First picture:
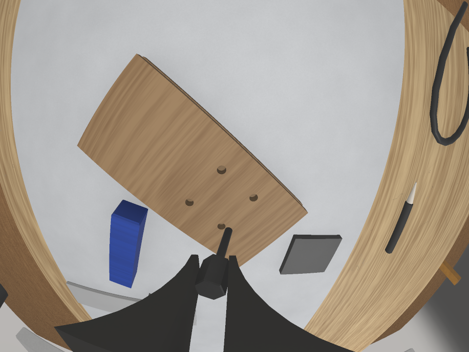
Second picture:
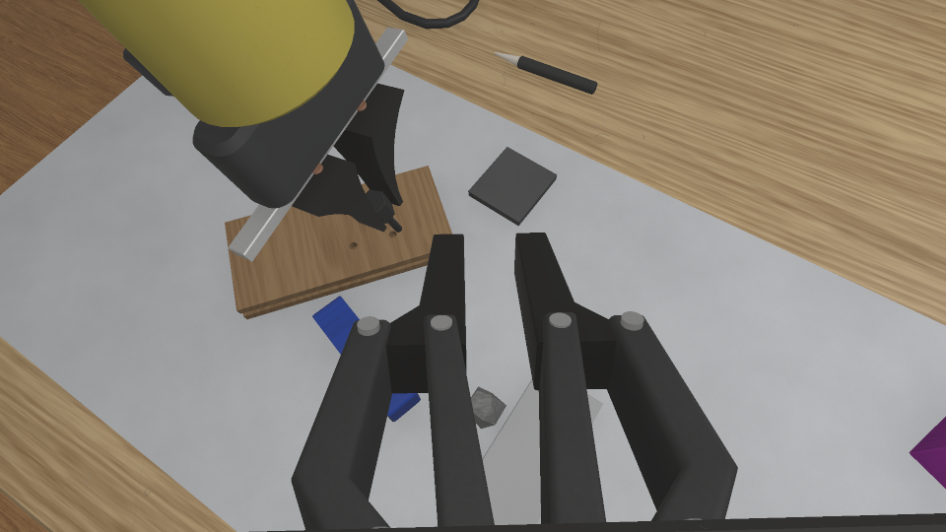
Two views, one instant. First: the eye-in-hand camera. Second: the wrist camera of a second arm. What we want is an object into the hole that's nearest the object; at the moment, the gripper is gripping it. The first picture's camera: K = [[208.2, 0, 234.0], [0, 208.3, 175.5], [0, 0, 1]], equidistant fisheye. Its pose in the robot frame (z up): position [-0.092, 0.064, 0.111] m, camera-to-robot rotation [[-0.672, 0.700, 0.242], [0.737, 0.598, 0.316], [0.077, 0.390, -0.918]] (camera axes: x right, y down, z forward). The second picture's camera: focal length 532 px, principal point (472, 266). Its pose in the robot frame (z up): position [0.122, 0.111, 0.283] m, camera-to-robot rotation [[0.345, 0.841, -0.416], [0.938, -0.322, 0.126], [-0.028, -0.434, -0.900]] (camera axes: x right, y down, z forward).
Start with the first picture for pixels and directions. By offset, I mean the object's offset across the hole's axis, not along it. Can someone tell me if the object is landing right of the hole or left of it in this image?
It's landing right of it.
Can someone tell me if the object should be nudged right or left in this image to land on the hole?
It should be nudged left.
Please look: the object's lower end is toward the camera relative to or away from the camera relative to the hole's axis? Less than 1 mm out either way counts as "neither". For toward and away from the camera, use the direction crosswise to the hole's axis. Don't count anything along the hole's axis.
Away
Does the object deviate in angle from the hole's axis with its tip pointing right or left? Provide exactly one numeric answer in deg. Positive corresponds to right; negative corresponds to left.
13.6
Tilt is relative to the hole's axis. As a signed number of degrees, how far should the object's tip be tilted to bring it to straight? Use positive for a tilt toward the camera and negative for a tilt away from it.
+2.1°
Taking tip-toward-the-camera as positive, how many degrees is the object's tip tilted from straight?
-2.1 degrees
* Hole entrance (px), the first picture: (221, 226)
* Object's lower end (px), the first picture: (228, 230)
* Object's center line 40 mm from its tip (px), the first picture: (211, 283)
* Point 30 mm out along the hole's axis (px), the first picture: (223, 264)
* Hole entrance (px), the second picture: (392, 234)
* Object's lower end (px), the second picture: (398, 228)
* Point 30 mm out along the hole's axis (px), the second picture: (383, 206)
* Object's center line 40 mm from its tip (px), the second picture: (375, 204)
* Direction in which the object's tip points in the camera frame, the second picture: [0.16, 0.24, 0.96]
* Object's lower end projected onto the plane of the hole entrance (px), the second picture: (399, 230)
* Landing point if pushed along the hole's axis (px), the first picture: (228, 228)
